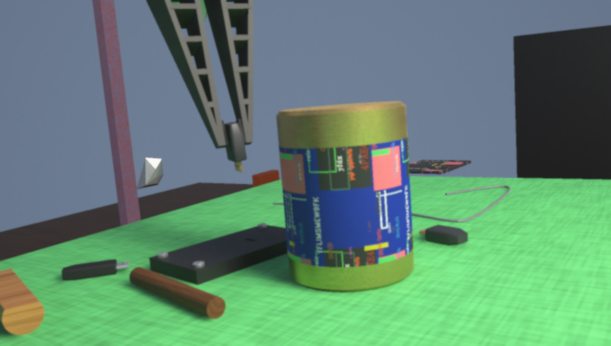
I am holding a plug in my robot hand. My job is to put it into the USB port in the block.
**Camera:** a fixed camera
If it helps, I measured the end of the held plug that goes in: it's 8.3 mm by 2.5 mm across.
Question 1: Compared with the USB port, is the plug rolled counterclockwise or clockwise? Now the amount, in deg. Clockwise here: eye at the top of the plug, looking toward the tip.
Can't tell exactly from this view: somewhere between 37° clockwise and 3° clockwise. A closer look or another angle would help.

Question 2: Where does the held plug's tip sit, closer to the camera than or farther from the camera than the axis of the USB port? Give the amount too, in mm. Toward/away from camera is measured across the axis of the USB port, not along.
Hard to tell from this view: somewhere between 3.0 mm closer and 7.0 mm farther. I'd look again from closer, or from another side.

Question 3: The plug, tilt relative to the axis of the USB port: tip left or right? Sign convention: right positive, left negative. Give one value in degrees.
4

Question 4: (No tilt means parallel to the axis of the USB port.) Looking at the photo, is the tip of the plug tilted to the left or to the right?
To the right.

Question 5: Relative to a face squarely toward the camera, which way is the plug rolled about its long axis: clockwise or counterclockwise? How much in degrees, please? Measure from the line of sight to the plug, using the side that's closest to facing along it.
Hard to tell from this view: probably between 4° clockwise and 30° counterclockwise. A closer look or another angle would help.

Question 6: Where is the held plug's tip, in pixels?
(239, 170)

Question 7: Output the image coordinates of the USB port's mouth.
(250, 239)

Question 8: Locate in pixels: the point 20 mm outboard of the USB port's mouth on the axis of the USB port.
(247, 207)

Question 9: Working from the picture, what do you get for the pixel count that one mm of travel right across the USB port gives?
1.6

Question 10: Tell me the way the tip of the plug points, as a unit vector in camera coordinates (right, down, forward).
[0.14, 0.96, 0.24]

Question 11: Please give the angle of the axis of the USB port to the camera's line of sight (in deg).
76°

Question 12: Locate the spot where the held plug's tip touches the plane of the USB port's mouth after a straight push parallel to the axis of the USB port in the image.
(245, 238)

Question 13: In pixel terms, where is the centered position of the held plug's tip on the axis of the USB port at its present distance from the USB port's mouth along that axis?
(244, 171)
